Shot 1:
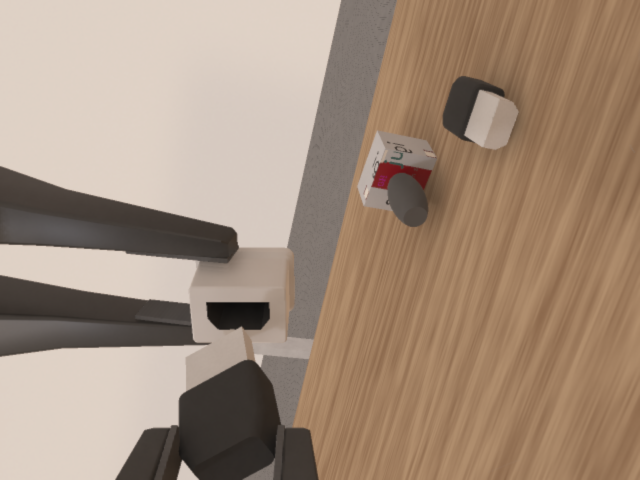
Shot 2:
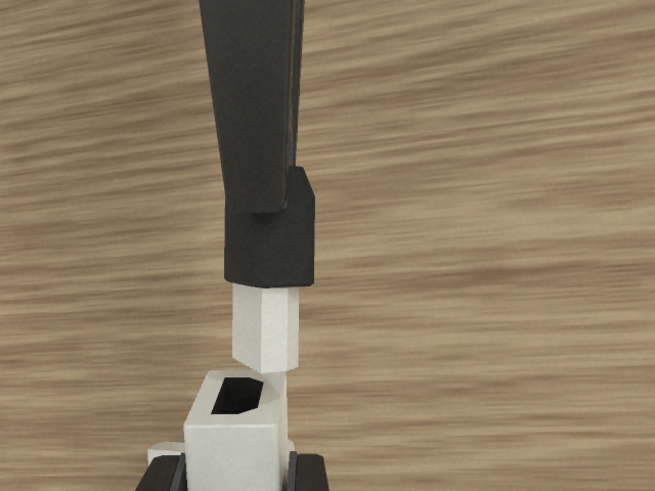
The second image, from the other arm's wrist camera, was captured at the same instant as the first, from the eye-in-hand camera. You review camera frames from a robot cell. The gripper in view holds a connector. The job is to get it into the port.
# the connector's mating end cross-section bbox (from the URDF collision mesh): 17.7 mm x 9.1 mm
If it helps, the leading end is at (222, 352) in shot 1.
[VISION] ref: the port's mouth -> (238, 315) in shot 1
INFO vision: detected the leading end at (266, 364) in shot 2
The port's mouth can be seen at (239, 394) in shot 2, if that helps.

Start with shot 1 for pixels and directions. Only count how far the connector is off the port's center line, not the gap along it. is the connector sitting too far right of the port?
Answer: no
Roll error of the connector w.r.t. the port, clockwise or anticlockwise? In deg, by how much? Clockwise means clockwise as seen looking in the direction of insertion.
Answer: Anticlockwise, 27 degrees
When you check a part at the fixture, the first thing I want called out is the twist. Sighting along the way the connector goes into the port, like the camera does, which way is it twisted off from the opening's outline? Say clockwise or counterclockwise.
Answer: counterclockwise
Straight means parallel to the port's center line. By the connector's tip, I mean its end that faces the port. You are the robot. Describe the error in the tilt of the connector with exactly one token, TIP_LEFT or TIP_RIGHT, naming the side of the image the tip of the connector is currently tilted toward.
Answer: TIP_LEFT
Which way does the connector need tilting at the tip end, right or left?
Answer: Right
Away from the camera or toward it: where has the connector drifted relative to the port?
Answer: Away from it
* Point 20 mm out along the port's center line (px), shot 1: (229, 357)
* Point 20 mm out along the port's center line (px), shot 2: (235, 307)
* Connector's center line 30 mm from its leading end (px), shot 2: (268, 221)
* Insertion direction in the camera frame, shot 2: [0.01, 0.98, 0.21]
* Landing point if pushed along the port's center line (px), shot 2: (267, 402)
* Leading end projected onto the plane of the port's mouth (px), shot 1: (226, 334)
